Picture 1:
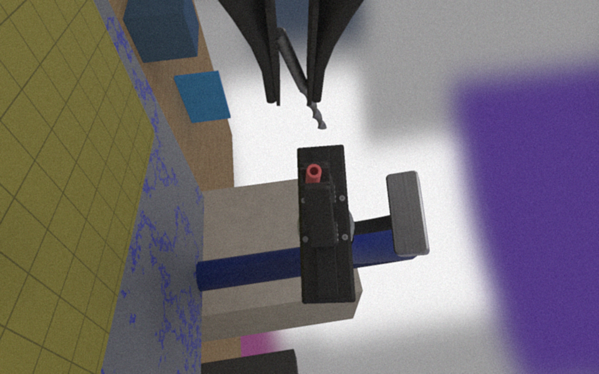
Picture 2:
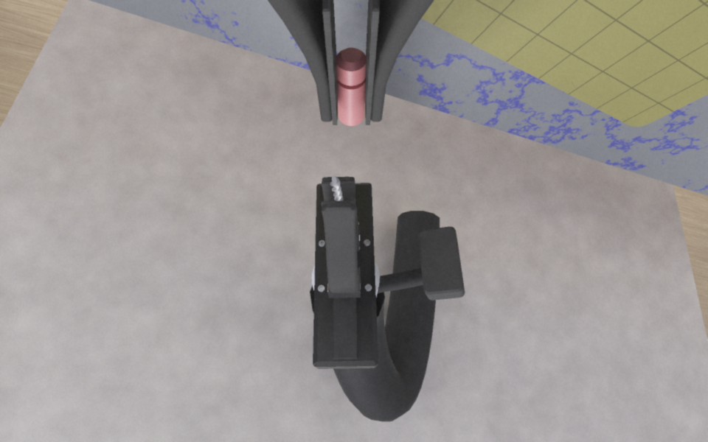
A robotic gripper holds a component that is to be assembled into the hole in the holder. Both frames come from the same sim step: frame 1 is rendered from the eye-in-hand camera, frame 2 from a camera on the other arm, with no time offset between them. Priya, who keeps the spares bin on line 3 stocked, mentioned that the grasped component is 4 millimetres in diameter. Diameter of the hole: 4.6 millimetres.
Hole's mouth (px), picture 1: (313, 170)
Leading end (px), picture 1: (322, 127)
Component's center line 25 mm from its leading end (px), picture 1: (308, 98)
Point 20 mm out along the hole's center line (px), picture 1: (315, 156)
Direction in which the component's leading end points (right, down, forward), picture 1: [0.26, 0.25, 0.93]
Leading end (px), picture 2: (334, 180)
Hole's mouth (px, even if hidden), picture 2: (351, 116)
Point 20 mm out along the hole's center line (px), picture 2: (351, 152)
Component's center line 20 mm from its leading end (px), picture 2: (337, 191)
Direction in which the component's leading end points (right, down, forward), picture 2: [-0.01, -0.13, -0.99]
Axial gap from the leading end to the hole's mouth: 36 mm
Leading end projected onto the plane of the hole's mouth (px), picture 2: (329, 122)
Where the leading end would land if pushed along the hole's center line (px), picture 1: (317, 158)

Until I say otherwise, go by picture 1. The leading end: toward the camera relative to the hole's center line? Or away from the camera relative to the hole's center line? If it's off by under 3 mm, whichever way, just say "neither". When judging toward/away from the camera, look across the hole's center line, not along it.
Away

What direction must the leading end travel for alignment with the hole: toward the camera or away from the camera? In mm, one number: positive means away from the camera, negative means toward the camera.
-7

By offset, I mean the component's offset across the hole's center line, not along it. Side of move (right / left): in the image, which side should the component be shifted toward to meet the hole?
Left

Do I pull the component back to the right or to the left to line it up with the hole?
left

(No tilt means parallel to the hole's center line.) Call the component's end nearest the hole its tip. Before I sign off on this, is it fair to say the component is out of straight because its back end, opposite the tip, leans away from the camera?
No

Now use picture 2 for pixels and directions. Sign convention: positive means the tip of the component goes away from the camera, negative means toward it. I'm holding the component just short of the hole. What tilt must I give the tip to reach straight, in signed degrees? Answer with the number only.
15

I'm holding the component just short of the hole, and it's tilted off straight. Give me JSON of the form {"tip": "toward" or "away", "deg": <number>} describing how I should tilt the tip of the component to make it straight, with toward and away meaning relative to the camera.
{"tip": "away", "deg": 15}
